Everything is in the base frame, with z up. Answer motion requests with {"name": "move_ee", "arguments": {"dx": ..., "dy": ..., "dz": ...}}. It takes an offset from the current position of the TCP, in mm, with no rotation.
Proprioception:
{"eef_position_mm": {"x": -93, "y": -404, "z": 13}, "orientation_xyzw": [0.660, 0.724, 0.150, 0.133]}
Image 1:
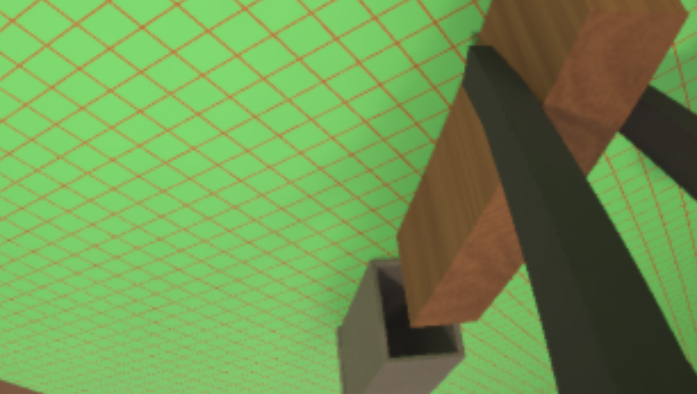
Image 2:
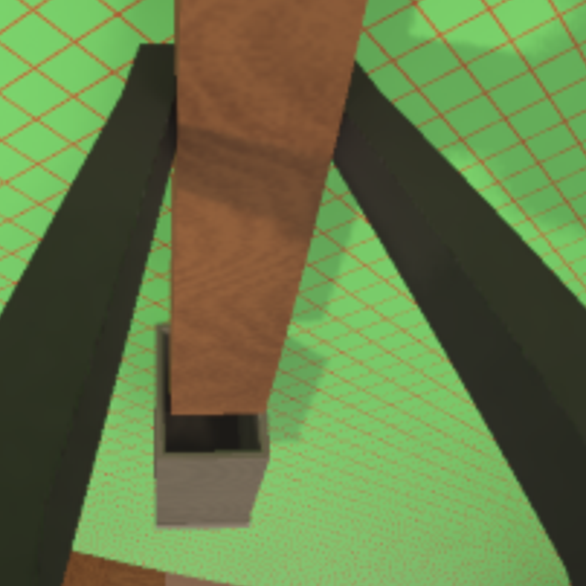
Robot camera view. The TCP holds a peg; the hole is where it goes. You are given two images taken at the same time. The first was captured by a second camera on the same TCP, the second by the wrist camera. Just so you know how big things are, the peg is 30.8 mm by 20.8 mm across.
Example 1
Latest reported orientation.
[0.660, 0.724, 0.150, 0.133]
